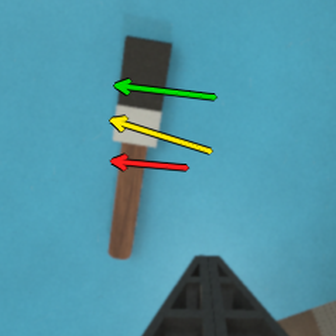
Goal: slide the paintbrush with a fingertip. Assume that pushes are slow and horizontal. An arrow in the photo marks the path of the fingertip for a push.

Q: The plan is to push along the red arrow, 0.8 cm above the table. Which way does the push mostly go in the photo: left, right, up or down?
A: left

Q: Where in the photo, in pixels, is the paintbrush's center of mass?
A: (134, 146)

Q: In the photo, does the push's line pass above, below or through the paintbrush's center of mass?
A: Below it

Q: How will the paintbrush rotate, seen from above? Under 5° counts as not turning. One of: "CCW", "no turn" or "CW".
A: CW
